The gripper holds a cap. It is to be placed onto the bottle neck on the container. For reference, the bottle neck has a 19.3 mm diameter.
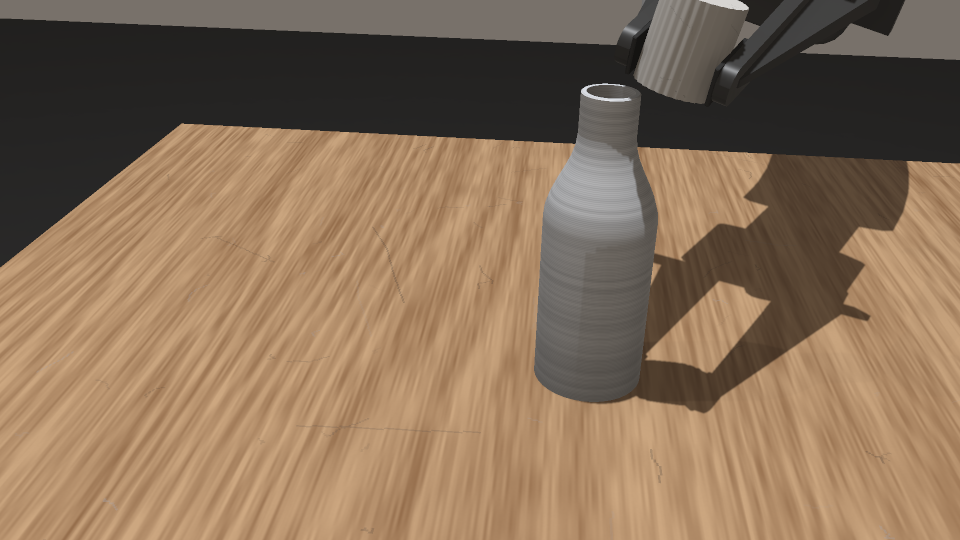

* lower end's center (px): (673, 87)
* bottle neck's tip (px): (611, 91)
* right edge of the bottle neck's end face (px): (641, 93)
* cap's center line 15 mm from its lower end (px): (690, 41)
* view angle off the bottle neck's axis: 74°
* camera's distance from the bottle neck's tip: 29.6 cm
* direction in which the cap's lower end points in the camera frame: [-0.24, 0.85, 0.47]
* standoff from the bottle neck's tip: 3.1 mm
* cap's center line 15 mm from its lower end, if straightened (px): (678, 39)
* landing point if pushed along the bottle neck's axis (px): (672, 96)
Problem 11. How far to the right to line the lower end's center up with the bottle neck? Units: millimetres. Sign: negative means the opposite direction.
-19.3
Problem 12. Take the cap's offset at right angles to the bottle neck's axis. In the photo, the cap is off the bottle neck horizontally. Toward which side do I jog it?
The left side
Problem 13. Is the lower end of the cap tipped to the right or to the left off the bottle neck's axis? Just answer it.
left
